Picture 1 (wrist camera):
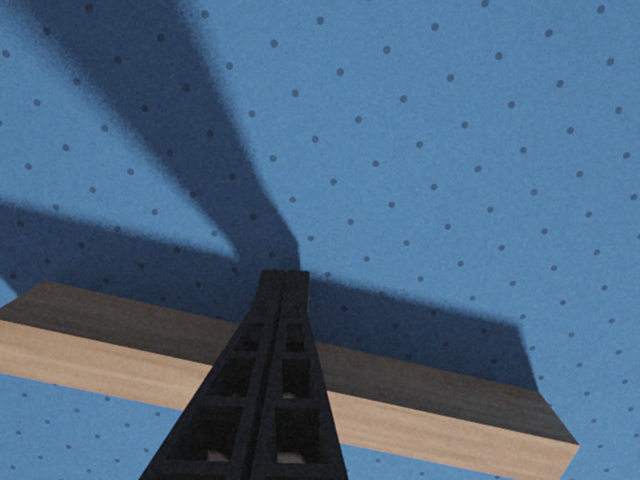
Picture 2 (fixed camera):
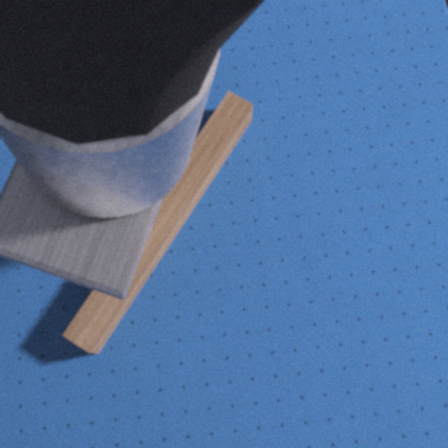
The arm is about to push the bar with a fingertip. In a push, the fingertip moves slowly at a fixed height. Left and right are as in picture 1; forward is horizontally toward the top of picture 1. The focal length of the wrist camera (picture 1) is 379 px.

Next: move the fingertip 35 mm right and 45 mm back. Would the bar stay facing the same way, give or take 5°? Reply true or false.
false

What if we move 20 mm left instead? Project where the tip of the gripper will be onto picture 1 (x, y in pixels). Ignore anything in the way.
(223, 287)
